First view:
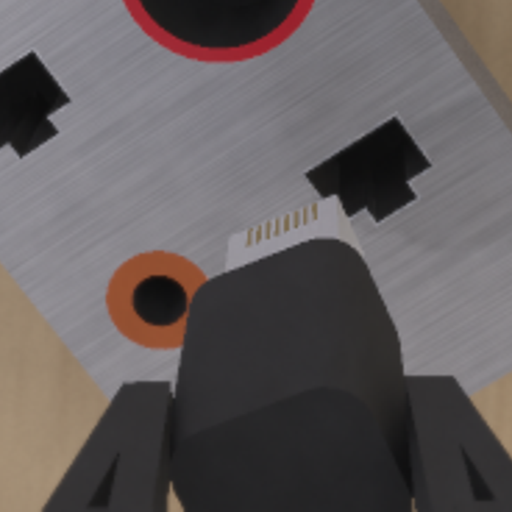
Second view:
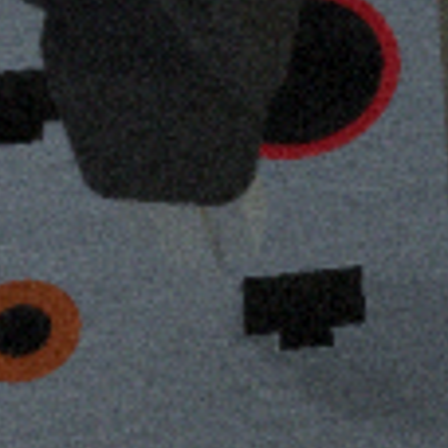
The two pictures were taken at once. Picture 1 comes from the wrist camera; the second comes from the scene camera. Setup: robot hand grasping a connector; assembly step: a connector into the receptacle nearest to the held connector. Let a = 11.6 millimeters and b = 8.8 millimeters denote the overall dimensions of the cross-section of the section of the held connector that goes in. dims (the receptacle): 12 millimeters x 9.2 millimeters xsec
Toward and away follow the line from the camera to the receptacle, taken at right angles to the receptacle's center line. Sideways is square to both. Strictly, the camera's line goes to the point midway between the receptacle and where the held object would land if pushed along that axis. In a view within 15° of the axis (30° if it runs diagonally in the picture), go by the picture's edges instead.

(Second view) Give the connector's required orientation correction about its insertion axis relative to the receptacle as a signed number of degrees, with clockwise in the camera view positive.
-11°

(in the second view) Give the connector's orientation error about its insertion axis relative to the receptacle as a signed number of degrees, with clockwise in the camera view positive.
11°

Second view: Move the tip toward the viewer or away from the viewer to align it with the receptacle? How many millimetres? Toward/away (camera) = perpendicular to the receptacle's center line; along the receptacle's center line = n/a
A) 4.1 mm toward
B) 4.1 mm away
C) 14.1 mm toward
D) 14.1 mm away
A

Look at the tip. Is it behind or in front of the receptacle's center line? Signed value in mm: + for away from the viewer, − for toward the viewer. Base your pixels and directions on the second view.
4.1

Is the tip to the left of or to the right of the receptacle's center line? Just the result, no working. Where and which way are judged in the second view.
left

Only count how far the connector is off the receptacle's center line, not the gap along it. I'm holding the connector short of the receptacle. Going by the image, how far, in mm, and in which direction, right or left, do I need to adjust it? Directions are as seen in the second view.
6.7 mm, right

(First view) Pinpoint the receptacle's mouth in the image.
[367, 169]

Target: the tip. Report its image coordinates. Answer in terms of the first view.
[296, 242]

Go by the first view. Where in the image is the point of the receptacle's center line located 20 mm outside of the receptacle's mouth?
[375, 265]

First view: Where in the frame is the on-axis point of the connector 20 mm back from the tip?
[293, 358]

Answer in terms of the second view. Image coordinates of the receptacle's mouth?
[304, 300]

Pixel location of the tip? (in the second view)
[204, 226]

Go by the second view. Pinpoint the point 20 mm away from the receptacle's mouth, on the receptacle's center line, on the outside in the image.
[267, 192]

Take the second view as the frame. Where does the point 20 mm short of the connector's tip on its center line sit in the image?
[165, 112]

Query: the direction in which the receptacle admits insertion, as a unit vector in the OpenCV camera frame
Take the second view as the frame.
[-0.02, 0.44, 0.90]

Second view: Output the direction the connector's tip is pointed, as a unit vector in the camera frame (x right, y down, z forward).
[-0.03, 0.44, 0.90]

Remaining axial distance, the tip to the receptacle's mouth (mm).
11.6 mm

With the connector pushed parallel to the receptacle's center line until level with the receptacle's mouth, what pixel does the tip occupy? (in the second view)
[227, 289]

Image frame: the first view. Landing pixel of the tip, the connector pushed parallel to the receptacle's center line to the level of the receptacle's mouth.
[298, 189]

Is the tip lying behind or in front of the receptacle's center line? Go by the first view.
behind

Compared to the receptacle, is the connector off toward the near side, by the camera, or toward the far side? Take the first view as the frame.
Toward the far side, 2.2 mm.
